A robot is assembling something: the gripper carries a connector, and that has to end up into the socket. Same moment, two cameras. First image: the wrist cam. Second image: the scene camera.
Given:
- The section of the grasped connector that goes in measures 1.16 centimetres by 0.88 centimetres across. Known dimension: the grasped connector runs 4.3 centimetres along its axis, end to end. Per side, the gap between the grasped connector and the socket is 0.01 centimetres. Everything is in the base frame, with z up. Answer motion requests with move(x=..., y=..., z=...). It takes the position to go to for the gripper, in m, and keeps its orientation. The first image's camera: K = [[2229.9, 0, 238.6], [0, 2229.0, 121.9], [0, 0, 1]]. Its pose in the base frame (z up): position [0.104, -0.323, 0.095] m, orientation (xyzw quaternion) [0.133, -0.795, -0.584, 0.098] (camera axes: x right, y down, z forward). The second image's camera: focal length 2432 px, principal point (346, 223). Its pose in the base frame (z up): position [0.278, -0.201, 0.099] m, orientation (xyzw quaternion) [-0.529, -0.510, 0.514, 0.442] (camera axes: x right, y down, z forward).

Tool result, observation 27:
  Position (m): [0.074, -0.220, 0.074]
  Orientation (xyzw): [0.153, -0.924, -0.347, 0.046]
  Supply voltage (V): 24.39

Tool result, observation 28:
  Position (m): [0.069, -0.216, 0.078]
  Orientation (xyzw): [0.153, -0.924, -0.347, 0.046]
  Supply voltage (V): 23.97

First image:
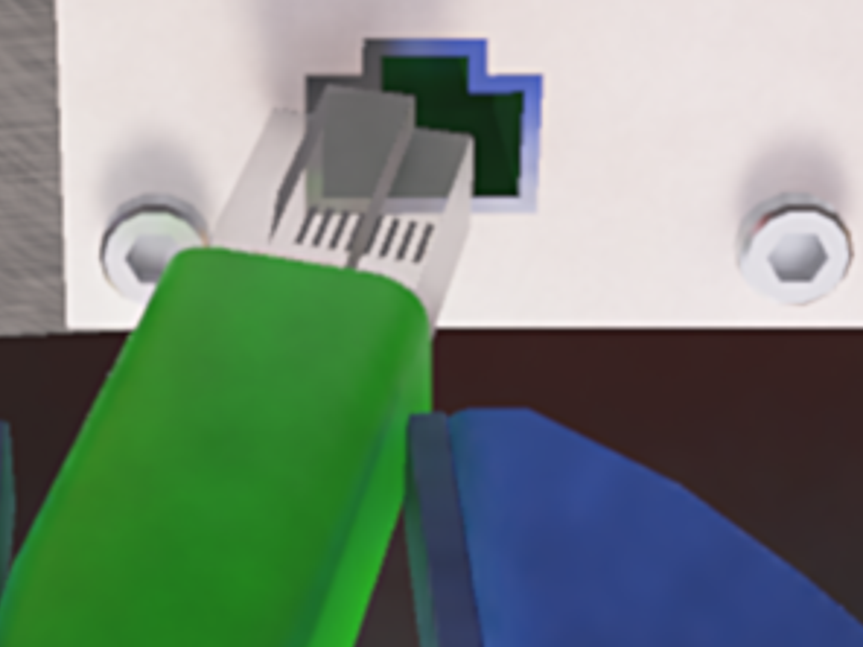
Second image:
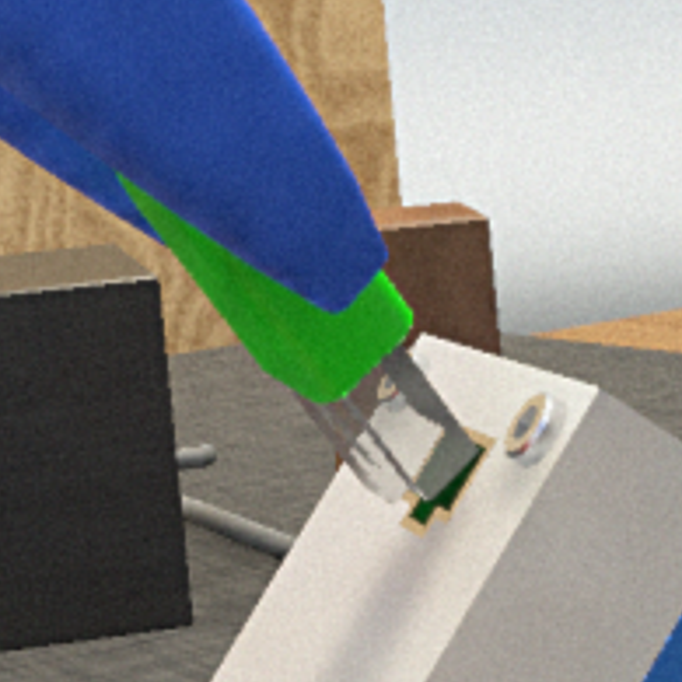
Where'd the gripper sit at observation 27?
[0.074, -0.220, 0.074]
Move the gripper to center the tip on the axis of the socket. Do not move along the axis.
move(x=0.066, y=-0.217, z=0.078)
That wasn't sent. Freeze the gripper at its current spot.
move(x=0.069, y=-0.216, z=0.078)
